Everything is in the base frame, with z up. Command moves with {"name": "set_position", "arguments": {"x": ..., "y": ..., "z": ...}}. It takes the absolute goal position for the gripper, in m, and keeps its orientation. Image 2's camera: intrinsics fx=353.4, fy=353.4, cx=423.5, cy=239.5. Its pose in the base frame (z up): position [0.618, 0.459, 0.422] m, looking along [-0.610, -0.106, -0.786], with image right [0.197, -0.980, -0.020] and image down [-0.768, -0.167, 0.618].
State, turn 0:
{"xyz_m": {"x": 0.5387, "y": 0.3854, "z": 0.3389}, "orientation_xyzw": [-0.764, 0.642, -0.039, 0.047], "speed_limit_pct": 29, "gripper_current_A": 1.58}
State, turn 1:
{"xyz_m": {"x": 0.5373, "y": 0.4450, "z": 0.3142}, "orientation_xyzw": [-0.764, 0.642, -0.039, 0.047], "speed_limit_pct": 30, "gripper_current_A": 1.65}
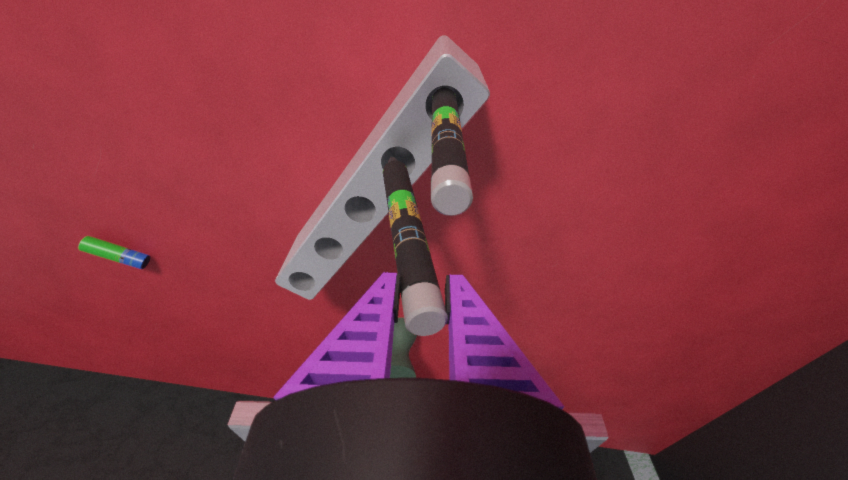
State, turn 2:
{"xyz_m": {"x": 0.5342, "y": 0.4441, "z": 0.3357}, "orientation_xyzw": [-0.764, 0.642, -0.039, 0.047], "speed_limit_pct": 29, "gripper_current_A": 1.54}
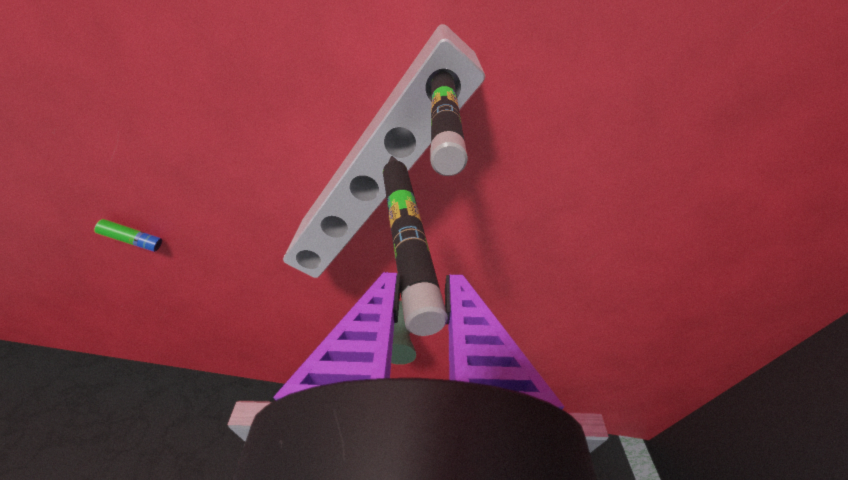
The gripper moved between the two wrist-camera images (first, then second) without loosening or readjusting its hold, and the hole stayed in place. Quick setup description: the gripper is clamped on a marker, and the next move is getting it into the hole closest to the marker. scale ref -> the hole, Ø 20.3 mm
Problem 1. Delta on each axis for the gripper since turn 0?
{"x": -0.0045, "y": 0.0587, "z": -0.0032}

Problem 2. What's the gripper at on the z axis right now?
0.3357

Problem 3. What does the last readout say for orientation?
[-0.764, 0.642, -0.039, 0.047]

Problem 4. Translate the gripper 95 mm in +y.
{"name": "set_position", "arguments": {"x": 0.5342, "y": 0.5391, "z": 0.3357}}
